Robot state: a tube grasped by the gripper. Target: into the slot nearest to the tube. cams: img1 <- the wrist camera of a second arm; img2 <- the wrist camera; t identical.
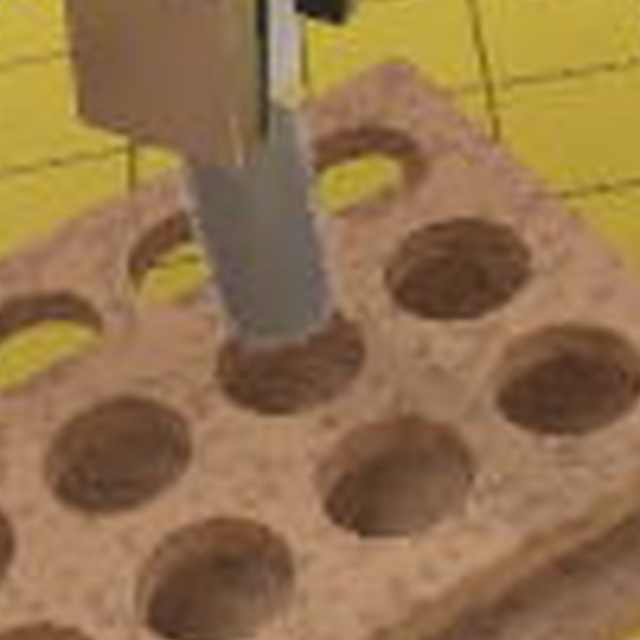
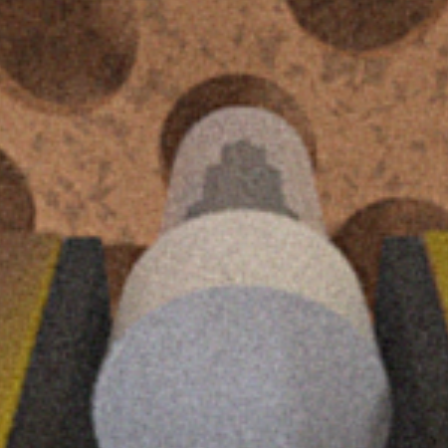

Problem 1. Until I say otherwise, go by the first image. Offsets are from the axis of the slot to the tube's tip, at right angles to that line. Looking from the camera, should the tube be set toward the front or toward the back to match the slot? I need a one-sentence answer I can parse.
It should be set toward the front.
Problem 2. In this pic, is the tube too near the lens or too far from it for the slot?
Too far
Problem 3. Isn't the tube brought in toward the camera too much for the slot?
No
